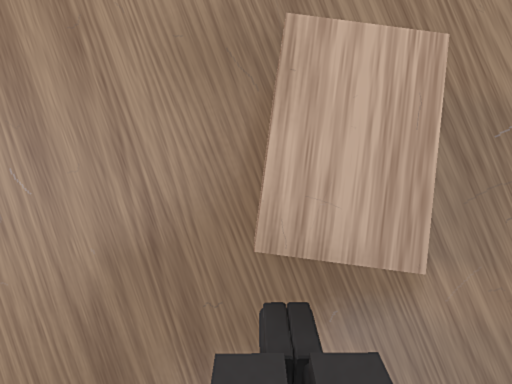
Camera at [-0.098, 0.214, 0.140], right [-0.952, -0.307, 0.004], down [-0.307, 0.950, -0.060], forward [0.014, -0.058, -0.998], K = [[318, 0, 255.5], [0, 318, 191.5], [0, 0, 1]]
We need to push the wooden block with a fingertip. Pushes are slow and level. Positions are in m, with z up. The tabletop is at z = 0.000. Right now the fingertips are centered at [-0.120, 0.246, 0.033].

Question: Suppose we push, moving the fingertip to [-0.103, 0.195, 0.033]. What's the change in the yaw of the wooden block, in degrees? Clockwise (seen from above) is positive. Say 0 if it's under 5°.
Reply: 23

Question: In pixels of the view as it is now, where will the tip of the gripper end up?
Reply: [284, 162]

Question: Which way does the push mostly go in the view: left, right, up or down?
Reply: up

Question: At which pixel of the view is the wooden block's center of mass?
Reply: [332, 155]

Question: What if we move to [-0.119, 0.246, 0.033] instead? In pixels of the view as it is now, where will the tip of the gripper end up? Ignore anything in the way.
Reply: [282, 323]

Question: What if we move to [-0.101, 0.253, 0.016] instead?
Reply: [228, 310]

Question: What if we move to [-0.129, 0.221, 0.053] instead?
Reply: [354, 271]
